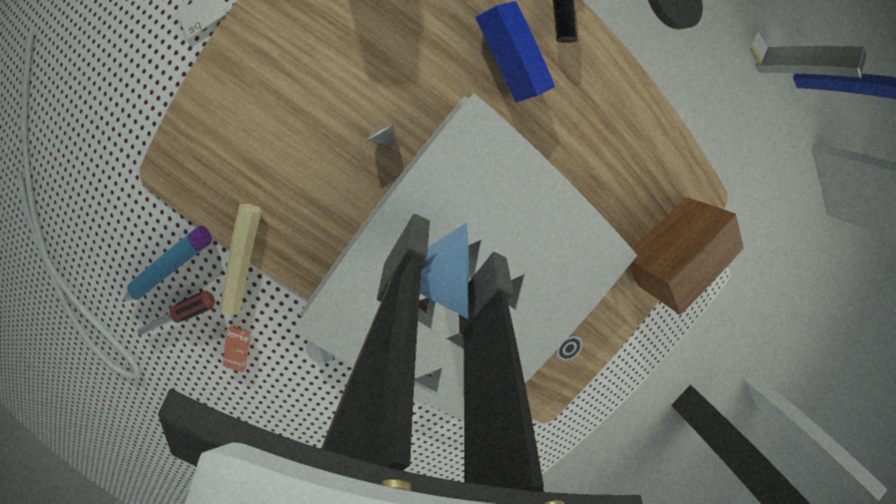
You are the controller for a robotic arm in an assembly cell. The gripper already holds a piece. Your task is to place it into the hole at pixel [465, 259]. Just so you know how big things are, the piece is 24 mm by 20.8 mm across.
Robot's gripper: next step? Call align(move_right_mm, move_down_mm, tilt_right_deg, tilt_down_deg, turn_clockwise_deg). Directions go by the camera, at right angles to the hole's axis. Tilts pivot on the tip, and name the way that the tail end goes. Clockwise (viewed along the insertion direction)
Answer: align(9.2, 14.8, 13, 11, 11)
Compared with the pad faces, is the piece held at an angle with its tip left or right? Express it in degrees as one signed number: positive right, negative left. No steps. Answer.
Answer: +16
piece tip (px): (455, 244)
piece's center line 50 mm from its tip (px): (451, 259)
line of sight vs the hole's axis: 24°
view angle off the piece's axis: 7°
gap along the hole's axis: 15.0 mm
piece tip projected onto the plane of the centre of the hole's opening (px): (450, 236)
